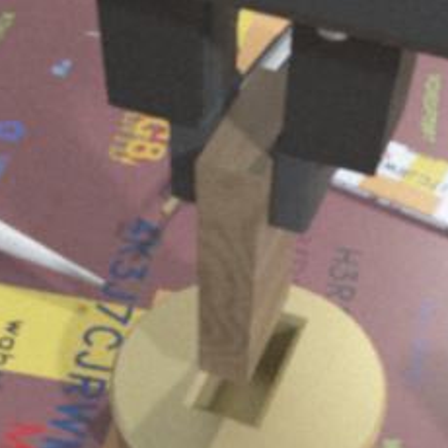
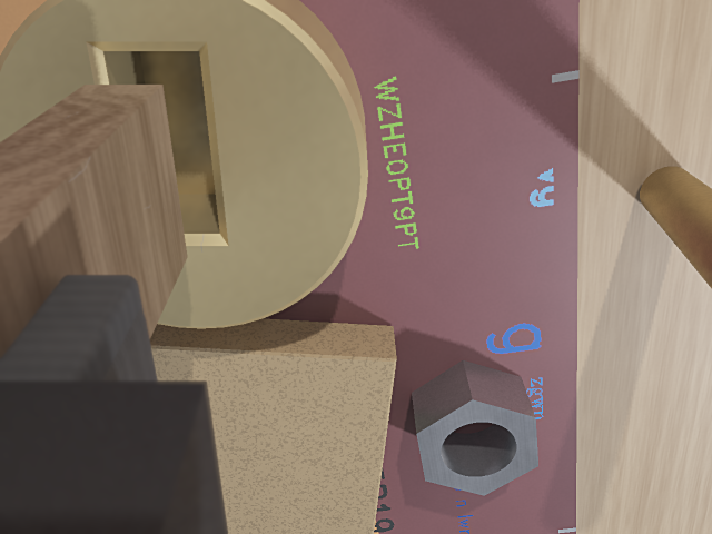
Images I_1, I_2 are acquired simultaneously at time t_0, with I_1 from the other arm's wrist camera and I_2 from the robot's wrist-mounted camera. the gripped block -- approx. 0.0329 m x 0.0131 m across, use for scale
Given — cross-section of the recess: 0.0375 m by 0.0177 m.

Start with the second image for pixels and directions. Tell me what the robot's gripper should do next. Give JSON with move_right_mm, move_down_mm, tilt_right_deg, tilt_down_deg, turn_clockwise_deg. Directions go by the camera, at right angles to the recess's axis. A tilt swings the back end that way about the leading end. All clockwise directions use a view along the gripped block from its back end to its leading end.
{"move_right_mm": 1.2, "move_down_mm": -0.4, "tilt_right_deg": 0, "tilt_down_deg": 0, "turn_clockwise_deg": 0}
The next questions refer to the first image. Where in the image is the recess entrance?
[247, 360]
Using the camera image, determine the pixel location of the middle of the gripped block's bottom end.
[245, 332]
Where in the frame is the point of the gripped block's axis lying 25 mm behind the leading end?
[249, 263]
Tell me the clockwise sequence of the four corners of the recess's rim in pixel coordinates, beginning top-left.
[242, 304], [299, 321], [254, 422], [191, 401]
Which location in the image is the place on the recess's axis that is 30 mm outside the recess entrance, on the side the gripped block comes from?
[253, 283]
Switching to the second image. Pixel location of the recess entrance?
[163, 152]
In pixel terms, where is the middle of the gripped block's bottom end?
[140, 176]
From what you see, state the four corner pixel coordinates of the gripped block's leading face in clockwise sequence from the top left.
[85, 84], [163, 84], [187, 256], [119, 256]
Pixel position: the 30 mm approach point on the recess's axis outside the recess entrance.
[113, 218]
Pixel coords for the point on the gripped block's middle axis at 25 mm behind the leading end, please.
[90, 240]
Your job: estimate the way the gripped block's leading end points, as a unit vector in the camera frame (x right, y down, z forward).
[0.00, -0.49, 0.87]
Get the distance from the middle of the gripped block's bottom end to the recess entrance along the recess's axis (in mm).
12
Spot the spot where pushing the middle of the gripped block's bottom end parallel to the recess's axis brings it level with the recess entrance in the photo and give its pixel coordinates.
[157, 154]
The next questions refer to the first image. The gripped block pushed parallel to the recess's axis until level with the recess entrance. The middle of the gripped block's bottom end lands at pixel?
[243, 360]
